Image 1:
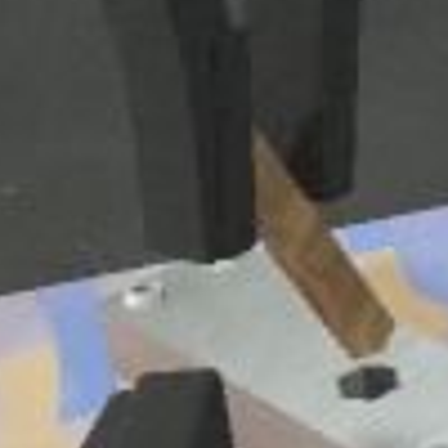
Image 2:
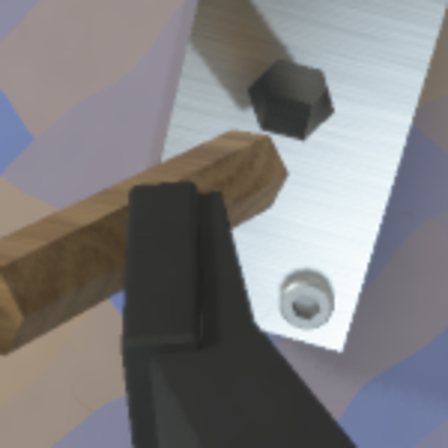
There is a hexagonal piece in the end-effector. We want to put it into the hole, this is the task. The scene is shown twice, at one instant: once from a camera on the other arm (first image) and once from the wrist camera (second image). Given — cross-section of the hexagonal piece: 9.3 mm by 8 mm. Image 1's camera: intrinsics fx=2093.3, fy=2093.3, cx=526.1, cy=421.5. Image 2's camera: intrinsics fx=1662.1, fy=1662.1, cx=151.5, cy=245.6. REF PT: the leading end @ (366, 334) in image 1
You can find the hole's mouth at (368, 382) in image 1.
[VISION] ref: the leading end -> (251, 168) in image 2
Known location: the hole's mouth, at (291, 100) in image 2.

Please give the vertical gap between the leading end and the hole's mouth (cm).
1.1 cm
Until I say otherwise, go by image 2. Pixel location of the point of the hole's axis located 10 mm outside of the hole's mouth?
(281, 134)
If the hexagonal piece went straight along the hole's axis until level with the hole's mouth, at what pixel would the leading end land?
(263, 129)
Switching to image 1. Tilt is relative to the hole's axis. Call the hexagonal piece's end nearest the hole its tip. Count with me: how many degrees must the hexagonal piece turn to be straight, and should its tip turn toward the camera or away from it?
16 degrees, toward the camera.
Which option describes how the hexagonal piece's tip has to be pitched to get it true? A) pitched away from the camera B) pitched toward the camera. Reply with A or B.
B
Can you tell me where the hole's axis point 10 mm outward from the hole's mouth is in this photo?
(359, 323)
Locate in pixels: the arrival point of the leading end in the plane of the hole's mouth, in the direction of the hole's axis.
(376, 399)
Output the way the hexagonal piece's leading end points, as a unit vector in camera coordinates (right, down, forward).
[0.37, 0.54, 0.75]
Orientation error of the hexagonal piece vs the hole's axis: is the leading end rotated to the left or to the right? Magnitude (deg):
right, 19 degrees
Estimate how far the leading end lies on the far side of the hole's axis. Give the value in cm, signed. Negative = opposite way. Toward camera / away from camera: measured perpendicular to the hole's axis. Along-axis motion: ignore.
-0.5
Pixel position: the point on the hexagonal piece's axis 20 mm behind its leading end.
(301, 246)
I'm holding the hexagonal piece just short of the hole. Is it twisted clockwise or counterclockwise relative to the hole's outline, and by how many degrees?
Counterclockwise, 17 degrees.
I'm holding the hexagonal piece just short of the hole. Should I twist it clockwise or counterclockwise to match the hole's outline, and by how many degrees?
Clockwise, 17 degrees.
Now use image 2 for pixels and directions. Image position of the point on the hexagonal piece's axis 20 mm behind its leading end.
(143, 224)
